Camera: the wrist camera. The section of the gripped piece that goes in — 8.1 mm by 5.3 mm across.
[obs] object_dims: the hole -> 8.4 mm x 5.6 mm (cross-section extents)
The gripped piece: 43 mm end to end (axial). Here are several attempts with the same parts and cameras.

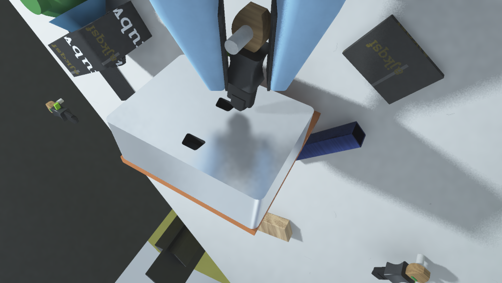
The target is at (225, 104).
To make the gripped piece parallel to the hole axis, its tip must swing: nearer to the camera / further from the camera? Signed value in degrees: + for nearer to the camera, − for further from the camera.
3

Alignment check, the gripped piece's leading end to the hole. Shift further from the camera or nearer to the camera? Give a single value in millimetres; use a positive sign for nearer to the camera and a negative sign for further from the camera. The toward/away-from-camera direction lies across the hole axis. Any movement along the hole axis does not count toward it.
-4

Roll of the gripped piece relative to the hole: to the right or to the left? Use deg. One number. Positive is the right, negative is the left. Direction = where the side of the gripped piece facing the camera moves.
0

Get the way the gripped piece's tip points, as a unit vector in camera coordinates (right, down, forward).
[-0.14, 0.58, 0.80]

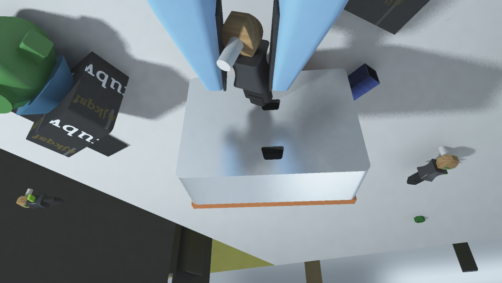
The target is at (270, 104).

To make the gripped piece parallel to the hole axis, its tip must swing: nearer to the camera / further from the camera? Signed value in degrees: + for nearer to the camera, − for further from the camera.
6

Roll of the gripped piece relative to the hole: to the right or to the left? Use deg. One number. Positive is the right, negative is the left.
-25

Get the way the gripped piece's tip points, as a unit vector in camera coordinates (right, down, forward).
[0.19, 0.45, 0.87]

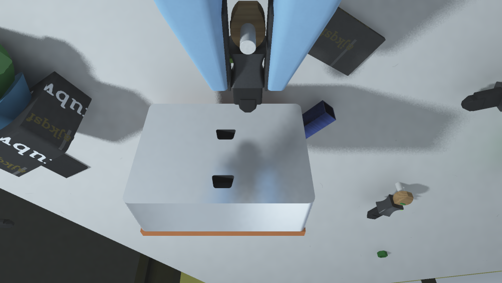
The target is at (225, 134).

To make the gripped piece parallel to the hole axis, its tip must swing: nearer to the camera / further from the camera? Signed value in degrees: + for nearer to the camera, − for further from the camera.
0

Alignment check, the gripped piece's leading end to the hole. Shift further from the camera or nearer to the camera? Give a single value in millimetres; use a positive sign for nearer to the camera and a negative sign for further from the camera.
3

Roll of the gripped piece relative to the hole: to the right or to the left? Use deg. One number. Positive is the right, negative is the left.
0

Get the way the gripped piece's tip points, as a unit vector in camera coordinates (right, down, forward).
[0.00, 0.63, 0.77]

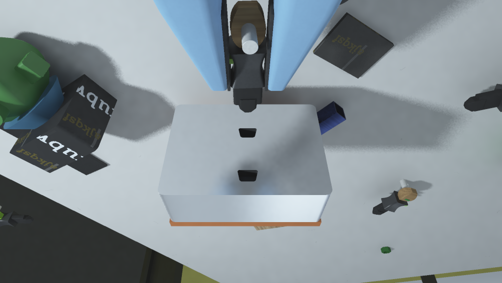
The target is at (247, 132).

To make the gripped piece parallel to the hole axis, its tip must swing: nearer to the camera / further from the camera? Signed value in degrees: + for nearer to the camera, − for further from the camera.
0

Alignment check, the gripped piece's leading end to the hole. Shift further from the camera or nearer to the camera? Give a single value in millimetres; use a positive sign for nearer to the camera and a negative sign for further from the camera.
-4

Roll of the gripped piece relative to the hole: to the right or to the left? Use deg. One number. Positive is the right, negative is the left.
3

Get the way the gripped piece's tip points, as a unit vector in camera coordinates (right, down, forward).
[0.00, 0.63, 0.77]

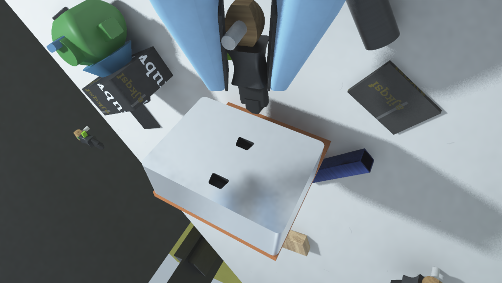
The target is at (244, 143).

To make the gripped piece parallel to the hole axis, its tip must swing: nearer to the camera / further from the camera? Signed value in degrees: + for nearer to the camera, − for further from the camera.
-4

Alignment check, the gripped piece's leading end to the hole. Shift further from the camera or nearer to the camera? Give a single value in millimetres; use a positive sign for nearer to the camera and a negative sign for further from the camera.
-3

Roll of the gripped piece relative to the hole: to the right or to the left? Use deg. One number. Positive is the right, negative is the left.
7

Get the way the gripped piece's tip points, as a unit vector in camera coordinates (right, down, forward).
[0.11, 0.68, 0.73]
